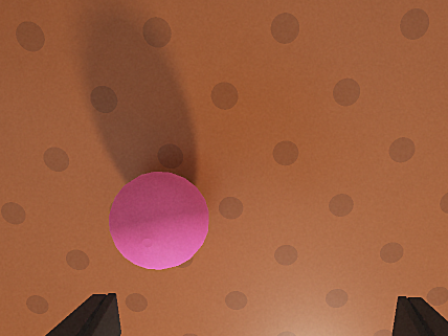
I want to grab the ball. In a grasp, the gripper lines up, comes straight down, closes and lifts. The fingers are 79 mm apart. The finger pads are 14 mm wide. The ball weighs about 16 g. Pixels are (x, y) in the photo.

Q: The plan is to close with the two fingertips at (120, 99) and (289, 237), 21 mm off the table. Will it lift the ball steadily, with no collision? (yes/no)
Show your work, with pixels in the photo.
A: Way in: clear.
Between the pads: nothing. They close 3 mm to the side of it.
Answer: no
